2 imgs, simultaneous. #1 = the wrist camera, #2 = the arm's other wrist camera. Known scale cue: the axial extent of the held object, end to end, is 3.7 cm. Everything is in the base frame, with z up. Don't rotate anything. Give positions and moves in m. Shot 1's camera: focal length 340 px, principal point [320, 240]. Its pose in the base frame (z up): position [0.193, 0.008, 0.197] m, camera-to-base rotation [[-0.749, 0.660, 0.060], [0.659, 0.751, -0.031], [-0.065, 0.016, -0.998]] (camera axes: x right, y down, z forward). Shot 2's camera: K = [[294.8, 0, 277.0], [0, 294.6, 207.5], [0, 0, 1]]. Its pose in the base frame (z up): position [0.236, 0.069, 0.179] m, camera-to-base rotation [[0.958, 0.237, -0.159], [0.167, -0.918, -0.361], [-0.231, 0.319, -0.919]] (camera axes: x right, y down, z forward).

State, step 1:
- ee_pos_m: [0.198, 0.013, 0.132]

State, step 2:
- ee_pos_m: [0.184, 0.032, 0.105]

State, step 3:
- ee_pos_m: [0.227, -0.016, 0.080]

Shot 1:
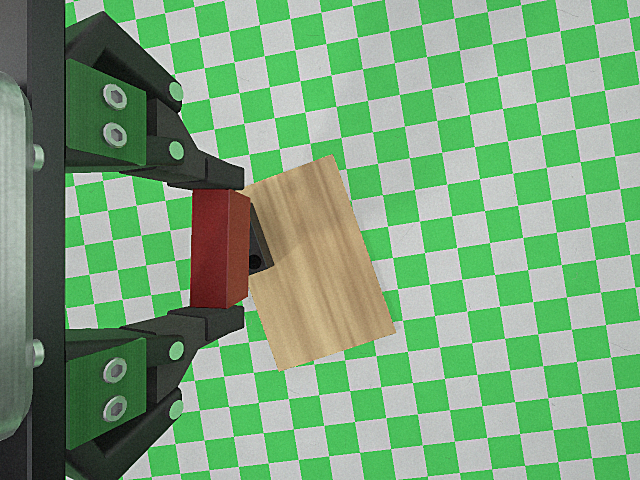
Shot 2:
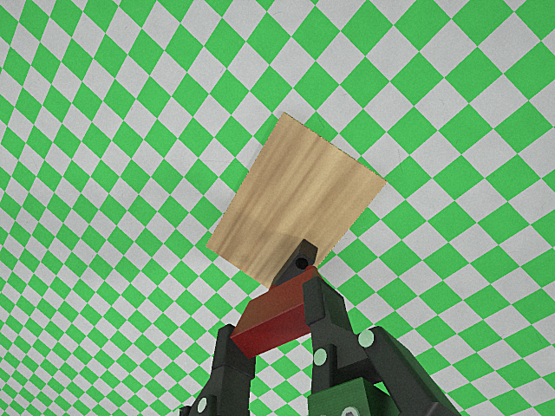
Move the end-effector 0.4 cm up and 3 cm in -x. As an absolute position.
[0.197, -0.016, 0.084]
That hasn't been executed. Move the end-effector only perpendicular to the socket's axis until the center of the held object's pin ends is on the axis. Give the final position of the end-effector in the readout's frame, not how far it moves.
[0.225, -0.019, 0.080]
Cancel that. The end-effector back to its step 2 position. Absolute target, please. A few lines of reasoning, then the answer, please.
Now at [0.227, -0.016, 0.080]
Move by [-0.043, 0.048, 0.025]
x: 0.227 - 0.043 = 0.184
y: -0.016 + 0.048 = 0.032
z: 0.080 + 0.025 = 0.105
Answer: [0.184, 0.032, 0.105]
